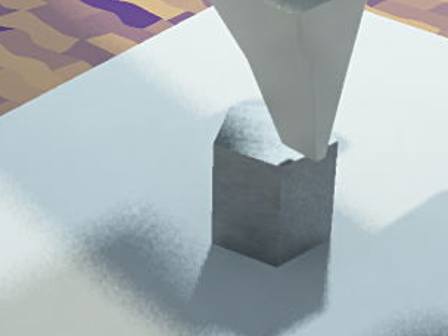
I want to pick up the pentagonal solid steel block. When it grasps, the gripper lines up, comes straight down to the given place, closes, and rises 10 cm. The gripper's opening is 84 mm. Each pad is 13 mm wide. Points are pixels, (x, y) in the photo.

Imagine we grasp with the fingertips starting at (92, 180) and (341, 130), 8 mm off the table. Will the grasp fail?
Yes
